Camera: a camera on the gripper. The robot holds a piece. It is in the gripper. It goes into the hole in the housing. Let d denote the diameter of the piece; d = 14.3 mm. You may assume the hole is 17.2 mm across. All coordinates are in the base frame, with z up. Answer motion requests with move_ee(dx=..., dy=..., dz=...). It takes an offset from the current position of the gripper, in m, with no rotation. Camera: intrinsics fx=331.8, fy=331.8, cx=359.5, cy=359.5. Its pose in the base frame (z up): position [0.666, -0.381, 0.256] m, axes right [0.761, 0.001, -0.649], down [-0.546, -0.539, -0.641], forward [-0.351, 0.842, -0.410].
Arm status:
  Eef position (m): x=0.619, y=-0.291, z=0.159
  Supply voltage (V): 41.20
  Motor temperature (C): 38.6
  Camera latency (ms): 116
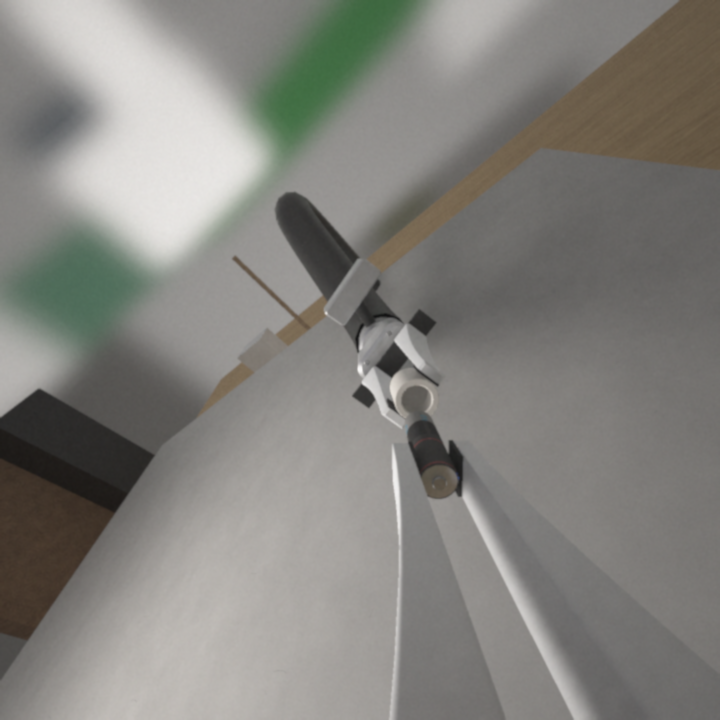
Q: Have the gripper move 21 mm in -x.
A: move_ee(dx=-0.021, dy=0.000, dz=0.000)
